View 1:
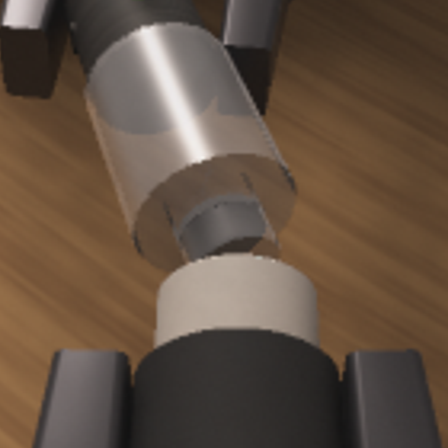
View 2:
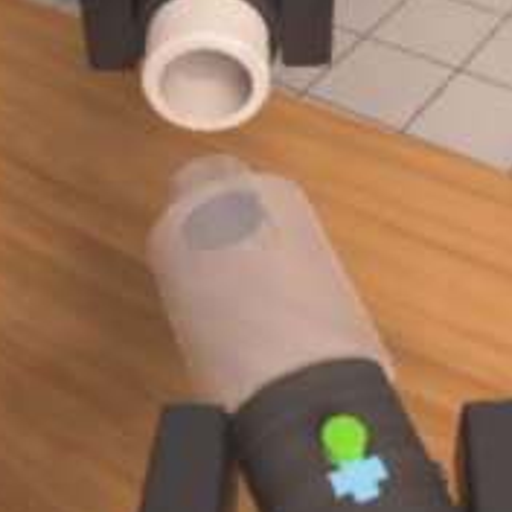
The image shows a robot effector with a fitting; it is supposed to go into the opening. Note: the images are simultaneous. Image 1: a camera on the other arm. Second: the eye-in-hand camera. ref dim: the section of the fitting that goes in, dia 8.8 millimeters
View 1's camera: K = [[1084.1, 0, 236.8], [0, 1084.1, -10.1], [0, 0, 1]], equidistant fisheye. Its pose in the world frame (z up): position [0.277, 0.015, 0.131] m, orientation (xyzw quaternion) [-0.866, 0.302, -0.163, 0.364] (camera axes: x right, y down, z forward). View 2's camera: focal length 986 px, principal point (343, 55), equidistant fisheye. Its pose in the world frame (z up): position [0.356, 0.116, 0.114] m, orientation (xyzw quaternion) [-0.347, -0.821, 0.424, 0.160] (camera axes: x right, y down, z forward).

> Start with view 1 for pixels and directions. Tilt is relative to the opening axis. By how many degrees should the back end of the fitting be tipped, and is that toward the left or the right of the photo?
19°, toward the right.

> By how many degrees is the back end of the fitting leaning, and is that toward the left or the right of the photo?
19°, toward the left.

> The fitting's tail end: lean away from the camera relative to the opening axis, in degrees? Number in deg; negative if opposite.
4

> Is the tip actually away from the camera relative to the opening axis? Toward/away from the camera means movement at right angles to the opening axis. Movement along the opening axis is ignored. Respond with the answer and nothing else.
yes

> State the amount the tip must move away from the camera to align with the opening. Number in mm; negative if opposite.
-6.5

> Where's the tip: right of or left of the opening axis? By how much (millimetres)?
0.1 mm right
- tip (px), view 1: (238, 267)
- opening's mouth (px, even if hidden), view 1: (237, 297)
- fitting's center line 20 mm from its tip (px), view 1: (177, 127)
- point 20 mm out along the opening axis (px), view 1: (237, 123)
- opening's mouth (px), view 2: (205, 86)
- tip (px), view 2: (207, 183)
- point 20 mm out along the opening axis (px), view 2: (201, 231)
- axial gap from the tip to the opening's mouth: 7.7 mm
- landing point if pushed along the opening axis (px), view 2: (208, 132)
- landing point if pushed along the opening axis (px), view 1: (238, 337)
